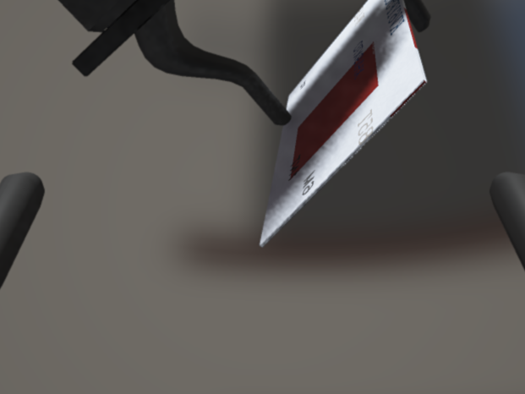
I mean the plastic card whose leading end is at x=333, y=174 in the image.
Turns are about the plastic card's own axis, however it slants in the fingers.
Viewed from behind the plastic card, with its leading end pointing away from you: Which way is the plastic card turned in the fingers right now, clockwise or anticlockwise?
clockwise

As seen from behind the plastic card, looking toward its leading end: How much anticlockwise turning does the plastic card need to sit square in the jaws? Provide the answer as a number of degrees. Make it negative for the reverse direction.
15

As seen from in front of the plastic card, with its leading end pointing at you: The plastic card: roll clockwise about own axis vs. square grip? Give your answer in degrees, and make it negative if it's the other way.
-15
